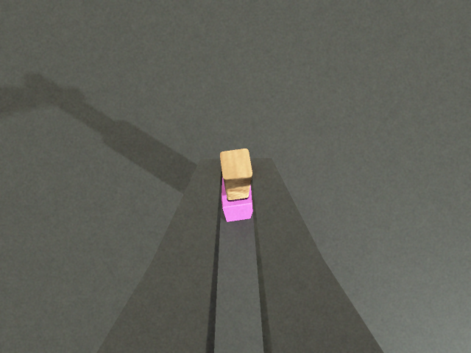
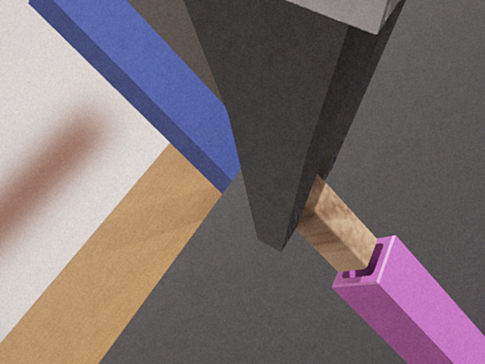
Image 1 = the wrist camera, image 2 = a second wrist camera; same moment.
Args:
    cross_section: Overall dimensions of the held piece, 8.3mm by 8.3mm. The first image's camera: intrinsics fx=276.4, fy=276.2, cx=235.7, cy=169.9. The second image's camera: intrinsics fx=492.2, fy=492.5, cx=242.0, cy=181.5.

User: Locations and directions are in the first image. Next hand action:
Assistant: It's lined up and straight, so slide it straight in.

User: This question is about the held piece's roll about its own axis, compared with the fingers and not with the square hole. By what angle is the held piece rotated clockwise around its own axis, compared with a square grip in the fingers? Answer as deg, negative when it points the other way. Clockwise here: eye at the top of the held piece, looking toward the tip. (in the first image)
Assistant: -7

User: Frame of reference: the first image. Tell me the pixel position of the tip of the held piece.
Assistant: (236, 188)

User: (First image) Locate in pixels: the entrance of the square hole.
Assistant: (236, 189)

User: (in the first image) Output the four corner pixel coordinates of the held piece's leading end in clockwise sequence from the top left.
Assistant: (224, 179), (245, 176), (248, 197), (227, 200)

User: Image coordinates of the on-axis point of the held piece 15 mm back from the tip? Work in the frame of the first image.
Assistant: (236, 177)

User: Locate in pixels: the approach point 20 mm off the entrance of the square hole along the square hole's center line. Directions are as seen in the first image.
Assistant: (236, 175)

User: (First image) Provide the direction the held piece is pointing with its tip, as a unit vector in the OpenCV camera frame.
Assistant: [0.01, 0.30, 0.95]

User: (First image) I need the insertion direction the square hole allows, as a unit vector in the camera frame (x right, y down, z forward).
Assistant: [0.01, 0.30, 0.95]

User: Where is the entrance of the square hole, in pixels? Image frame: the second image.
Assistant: (362, 260)

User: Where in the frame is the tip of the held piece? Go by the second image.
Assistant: (356, 255)

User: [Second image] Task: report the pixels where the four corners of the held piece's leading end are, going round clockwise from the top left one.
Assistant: (348, 242), (378, 237), (366, 268), (336, 272)

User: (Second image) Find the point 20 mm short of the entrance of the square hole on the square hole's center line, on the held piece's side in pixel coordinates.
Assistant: (305, 200)

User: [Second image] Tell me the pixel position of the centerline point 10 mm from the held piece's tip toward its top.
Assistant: (328, 225)

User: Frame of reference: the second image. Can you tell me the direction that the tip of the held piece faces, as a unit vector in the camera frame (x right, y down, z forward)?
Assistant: [0.66, 0.67, 0.33]

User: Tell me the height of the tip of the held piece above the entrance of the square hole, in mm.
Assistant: 2.0

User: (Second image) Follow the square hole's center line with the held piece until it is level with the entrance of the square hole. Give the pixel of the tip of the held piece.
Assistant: (362, 260)

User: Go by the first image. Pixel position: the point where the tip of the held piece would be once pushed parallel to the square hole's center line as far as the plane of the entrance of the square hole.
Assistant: (236, 189)

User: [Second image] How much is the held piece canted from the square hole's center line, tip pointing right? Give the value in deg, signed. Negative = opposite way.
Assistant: 0
